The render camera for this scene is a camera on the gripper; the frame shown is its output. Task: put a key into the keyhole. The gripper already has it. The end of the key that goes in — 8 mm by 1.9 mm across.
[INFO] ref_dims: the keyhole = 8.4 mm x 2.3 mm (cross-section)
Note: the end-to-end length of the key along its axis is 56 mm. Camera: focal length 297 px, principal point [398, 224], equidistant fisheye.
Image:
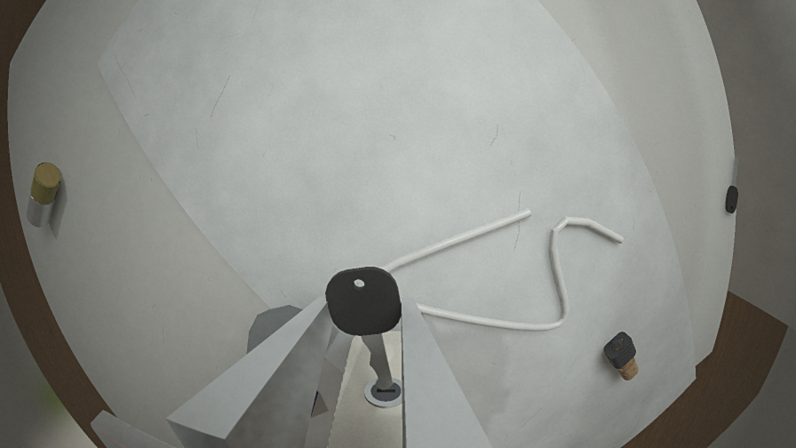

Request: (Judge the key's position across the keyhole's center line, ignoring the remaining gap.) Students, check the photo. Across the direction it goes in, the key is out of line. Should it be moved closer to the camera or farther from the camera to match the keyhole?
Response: Farther
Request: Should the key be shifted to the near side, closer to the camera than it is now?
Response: No
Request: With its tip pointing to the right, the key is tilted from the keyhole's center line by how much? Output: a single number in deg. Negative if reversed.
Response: 9
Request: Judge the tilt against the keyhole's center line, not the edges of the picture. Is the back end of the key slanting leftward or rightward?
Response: It slants leftward.
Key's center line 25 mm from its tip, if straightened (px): [383, 342]
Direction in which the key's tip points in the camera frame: [0.16, 0.96, 0.21]
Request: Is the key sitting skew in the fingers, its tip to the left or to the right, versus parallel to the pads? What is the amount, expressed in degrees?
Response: Right, 9°
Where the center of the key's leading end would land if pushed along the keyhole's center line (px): [385, 400]
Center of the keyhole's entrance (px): [385, 390]
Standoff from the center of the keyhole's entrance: 8 mm
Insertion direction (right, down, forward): [0.00, 0.97, 0.23]
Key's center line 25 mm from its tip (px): [373, 342]
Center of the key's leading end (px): [385, 388]
